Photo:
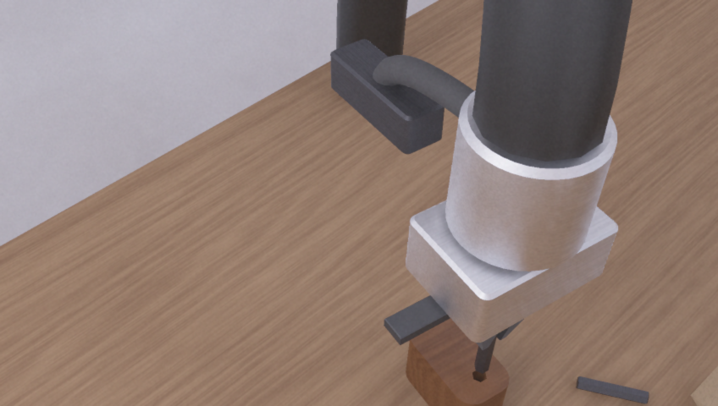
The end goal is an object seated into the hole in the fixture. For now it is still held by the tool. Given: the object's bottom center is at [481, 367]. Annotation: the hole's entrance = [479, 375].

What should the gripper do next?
It's lined up and straight, so push it straight in.

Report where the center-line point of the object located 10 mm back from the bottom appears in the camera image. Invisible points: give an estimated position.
[483, 357]

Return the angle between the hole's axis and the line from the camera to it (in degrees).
34.1°

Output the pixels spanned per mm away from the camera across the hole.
1.5

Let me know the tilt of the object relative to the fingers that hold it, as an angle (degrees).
0.1°

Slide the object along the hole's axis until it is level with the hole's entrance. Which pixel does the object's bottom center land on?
[479, 375]

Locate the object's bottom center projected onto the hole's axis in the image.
[481, 367]
